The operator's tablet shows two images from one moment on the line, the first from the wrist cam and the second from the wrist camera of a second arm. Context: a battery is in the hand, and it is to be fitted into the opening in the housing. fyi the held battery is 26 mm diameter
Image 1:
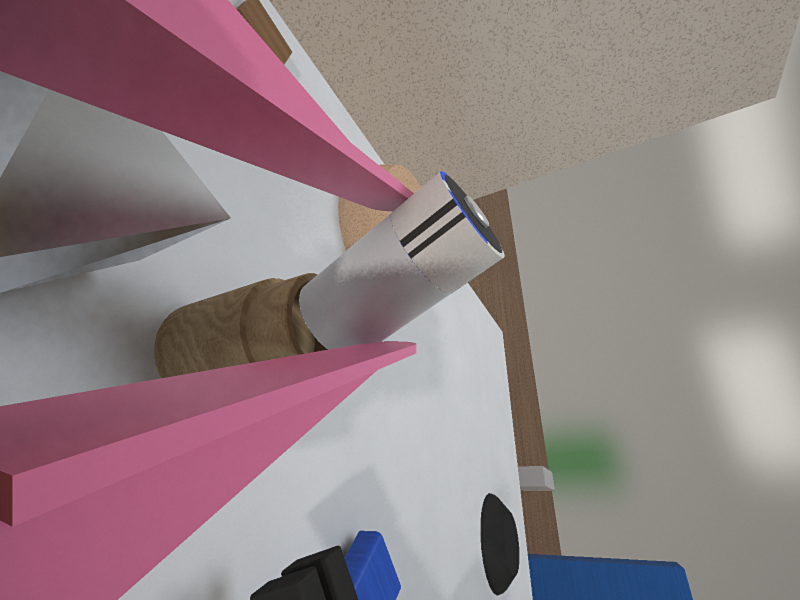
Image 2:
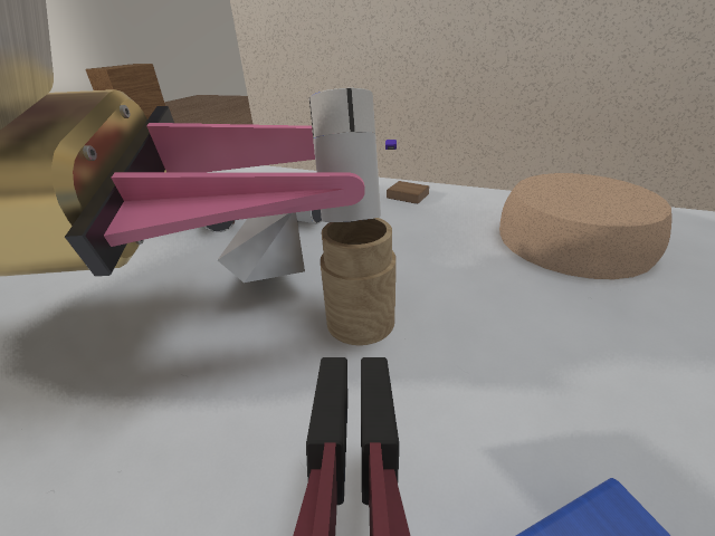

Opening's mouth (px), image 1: [322, 323]
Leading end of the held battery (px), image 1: [333, 320]
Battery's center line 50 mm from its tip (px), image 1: [474, 213]
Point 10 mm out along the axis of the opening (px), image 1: [350, 316]
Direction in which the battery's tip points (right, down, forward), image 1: [-0.75, 0.54, 0.38]
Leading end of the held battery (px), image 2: [351, 218]
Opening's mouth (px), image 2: [356, 229]
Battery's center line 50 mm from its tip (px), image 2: [340, 95]
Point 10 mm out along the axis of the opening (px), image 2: [355, 209]
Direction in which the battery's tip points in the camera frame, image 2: [0.08, 0.97, 0.23]
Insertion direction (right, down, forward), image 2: [0.04, 0.84, 0.55]
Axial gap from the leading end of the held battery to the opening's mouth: 5.6 mm
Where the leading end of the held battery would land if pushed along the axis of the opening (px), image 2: [352, 230]
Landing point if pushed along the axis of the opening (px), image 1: [318, 323]

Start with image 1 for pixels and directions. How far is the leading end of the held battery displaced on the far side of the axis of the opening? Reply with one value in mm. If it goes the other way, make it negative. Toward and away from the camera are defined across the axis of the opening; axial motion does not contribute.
-2.1

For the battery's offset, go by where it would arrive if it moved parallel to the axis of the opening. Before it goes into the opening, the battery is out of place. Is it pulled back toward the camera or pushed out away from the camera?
Pulled back

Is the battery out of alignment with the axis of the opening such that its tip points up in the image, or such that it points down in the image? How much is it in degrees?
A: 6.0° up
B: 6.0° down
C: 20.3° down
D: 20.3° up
C

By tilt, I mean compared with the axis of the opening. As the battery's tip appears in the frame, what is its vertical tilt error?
Tip tilted down
